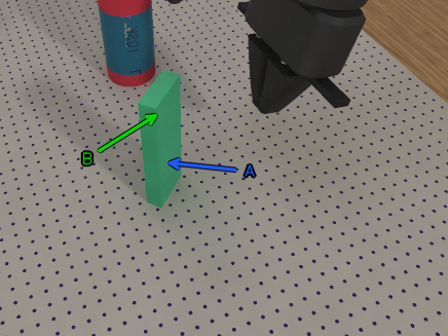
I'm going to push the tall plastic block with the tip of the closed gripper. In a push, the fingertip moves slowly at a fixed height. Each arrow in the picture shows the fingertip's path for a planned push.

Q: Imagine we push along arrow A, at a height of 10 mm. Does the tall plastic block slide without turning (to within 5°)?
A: No.

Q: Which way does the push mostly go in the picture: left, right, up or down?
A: left

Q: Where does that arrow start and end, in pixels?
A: From [235, 169] to [170, 162]
